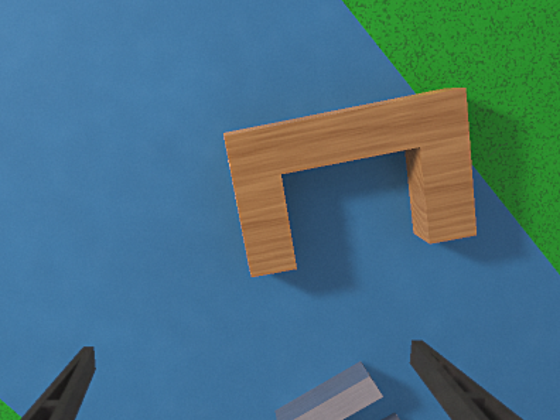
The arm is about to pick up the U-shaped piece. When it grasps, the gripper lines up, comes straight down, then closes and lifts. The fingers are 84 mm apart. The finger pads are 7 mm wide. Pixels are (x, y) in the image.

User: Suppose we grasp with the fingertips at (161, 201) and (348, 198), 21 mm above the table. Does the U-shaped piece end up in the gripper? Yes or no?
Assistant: No
